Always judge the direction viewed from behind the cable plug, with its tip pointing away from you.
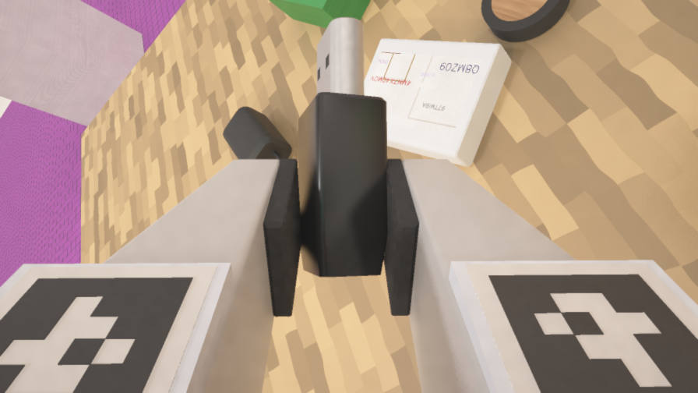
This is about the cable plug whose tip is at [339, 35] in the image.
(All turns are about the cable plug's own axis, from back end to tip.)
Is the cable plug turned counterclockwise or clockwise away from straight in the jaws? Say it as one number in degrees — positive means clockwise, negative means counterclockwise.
16.4
